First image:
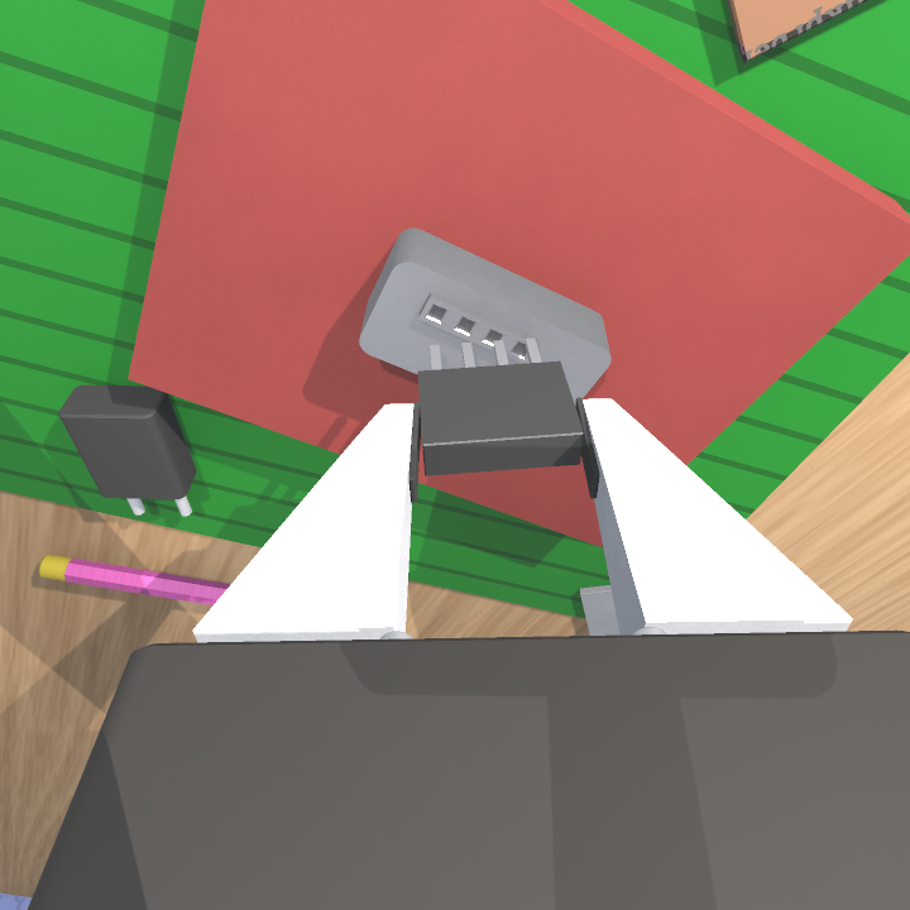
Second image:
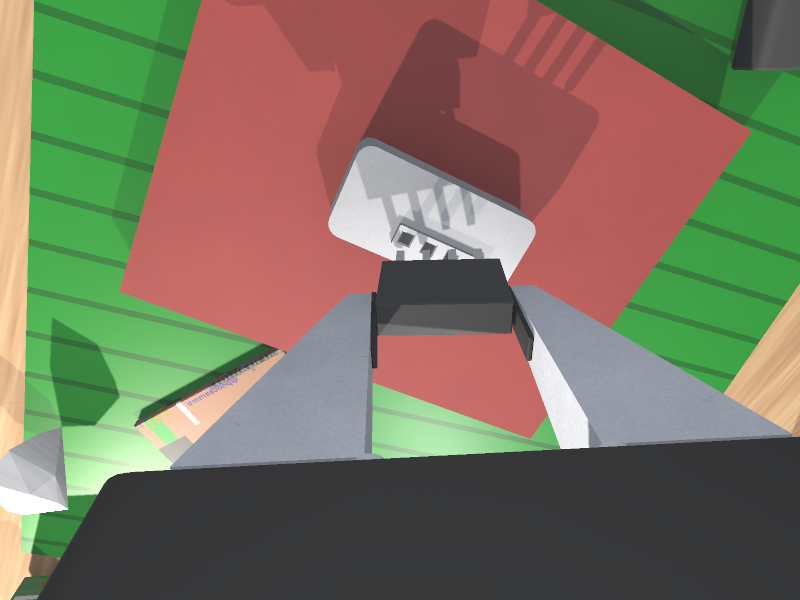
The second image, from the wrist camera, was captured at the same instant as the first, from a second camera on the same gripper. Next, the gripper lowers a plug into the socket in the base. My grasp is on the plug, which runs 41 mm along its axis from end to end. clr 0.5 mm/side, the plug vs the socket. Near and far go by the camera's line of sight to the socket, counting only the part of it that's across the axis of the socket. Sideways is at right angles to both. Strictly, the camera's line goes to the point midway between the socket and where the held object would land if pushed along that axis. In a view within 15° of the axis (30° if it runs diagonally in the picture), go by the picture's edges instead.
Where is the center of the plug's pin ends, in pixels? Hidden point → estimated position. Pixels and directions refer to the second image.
[439, 253]

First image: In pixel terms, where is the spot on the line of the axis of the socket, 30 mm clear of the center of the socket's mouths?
[479, 410]

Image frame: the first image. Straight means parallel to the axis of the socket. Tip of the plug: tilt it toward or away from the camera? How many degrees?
Toward, 2.5°

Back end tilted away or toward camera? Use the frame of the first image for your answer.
toward

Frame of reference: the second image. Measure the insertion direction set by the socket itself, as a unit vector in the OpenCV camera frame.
[-0.07, -0.43, 0.90]

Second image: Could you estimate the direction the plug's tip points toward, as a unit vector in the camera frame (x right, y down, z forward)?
[0.04, -0.47, 0.88]

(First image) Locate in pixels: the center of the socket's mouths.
[479, 332]

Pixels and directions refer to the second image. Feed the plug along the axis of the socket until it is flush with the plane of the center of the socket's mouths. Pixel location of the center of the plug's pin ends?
[437, 249]

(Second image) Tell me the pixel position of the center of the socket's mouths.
[439, 253]

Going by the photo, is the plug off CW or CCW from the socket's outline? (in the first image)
It's off 28.0° CCW.

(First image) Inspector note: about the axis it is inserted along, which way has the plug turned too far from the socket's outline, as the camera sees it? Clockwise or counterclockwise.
counterclockwise

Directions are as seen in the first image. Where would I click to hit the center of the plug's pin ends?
[482, 345]

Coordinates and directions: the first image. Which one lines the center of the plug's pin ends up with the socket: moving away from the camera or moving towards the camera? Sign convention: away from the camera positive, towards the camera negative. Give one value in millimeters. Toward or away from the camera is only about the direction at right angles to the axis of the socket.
-1.6

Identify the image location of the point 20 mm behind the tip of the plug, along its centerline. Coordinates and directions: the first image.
[491, 393]

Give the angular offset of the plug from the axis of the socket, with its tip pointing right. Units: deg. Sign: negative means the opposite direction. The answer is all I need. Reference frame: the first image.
-6.2

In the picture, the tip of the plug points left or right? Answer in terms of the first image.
left

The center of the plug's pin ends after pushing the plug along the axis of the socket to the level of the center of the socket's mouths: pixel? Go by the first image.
[482, 337]

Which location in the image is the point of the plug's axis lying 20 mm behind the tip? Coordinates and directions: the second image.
[441, 281]

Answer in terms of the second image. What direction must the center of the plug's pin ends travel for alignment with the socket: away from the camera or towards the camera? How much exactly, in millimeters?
1.7 mm away
